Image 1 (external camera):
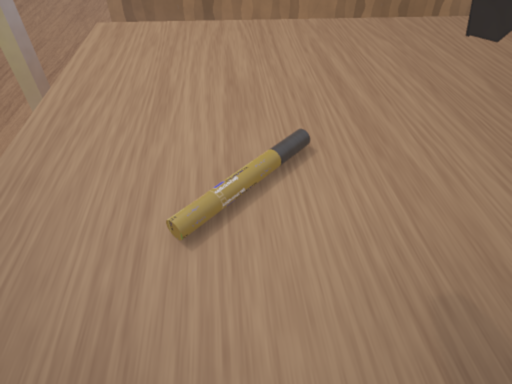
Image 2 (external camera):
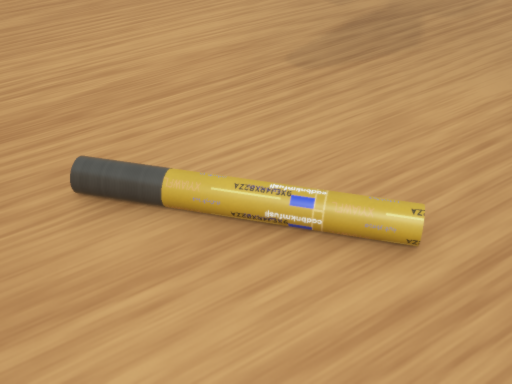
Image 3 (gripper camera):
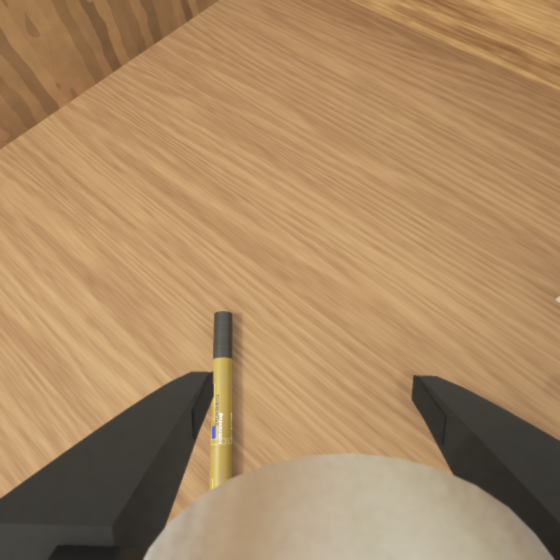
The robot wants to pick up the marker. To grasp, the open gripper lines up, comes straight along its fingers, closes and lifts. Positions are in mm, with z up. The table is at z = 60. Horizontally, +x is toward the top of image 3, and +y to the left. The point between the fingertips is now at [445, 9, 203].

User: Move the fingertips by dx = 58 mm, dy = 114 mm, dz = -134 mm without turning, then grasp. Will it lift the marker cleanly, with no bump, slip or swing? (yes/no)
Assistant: no

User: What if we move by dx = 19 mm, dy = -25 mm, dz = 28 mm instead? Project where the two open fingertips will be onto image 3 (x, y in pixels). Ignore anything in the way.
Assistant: [266, 324] and [493, 327]

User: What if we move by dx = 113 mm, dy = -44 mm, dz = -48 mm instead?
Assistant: [303, 224] and [429, 224]

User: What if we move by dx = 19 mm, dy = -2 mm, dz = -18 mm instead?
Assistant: [227, 349] and [398, 352]

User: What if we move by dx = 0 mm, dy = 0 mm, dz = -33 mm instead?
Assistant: [226, 391] and [391, 394]

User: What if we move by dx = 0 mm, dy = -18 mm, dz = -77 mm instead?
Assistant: [265, 398] and [401, 401]

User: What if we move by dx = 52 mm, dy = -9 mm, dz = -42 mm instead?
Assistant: [248, 304] and [391, 306]

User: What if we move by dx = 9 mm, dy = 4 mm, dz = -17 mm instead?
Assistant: [214, 368] and [390, 371]
